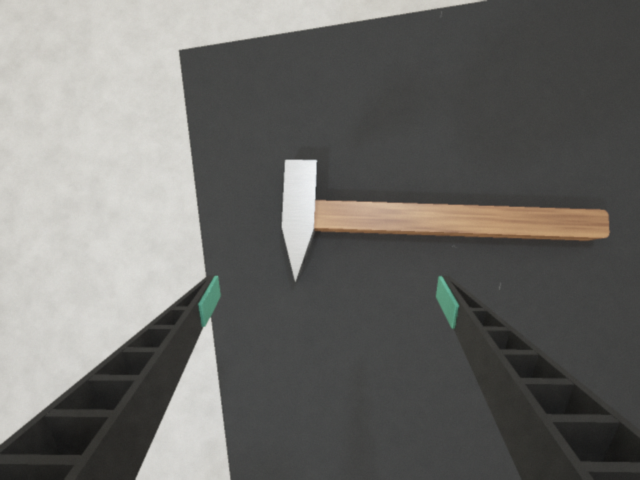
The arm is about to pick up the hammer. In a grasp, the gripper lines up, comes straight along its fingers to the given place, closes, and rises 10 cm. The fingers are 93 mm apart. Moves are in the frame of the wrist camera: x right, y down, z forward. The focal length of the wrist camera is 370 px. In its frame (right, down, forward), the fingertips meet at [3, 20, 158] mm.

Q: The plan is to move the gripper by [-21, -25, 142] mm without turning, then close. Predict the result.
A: It's held firmly, and lifts cleanly.
